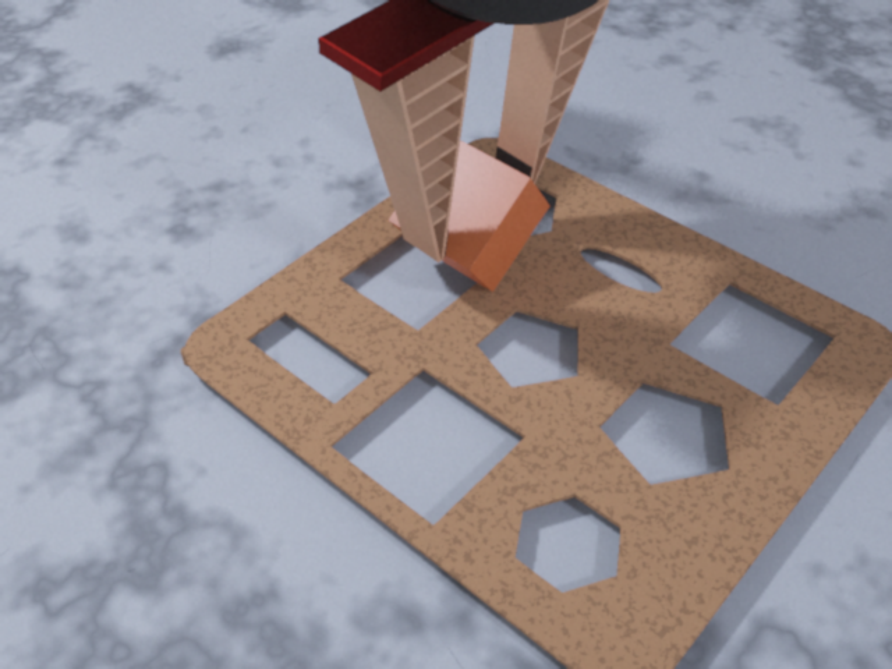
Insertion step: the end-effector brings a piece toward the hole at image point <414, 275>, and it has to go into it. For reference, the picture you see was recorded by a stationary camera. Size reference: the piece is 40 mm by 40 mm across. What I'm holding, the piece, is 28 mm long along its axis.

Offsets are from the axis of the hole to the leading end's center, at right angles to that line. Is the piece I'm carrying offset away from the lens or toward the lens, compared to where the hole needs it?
It's offset away from the lens.

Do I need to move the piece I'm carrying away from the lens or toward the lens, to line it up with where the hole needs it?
I need to move it toward the lens.

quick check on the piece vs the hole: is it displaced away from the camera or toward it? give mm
away from the camera, 14.8 mm

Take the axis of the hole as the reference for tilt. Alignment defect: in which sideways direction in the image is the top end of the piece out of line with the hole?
Left

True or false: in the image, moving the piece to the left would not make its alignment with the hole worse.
True

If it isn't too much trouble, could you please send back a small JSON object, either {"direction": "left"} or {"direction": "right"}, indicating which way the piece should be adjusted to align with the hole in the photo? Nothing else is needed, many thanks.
{"direction": "left"}

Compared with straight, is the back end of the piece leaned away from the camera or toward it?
Toward the camera

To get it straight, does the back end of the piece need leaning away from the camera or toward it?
Away from the camera
